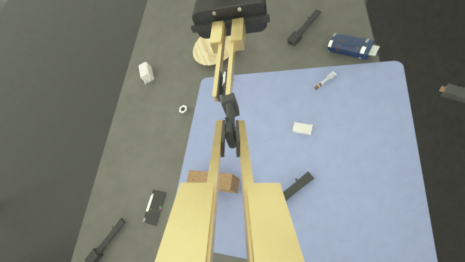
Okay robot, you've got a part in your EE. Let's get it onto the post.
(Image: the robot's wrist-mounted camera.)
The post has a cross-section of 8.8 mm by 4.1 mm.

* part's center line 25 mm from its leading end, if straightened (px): (228, 110)
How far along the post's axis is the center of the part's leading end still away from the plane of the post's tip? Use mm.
Can't tell exactly at this size: about 0 to 18 mm. A closer look would help.
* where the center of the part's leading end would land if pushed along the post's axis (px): (231, 99)
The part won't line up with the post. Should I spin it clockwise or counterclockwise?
Spin it 8° clockwise.
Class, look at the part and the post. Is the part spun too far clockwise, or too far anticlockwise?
anticlockwise
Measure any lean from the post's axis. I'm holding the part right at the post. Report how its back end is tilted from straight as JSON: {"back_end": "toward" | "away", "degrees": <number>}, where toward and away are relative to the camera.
{"back_end": "toward", "degrees": 3}
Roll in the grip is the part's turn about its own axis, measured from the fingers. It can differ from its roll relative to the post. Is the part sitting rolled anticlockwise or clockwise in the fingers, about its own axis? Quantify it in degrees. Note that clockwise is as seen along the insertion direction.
20 deg anticlockwise
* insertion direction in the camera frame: [0.06, -0.45, 0.89]
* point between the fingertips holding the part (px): (230, 126)
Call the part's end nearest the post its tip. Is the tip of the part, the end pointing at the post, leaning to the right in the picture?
No
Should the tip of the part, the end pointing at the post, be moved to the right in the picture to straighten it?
Yes
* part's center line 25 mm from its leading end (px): (230, 110)
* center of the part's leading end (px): (230, 102)
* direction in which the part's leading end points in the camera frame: [-0.01, -0.42, 0.91]
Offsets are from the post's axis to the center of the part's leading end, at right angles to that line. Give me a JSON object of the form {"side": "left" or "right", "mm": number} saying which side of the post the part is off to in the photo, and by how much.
{"side": "right", "mm": 10.1}
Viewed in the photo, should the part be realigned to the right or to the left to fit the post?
Left
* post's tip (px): (221, 98)
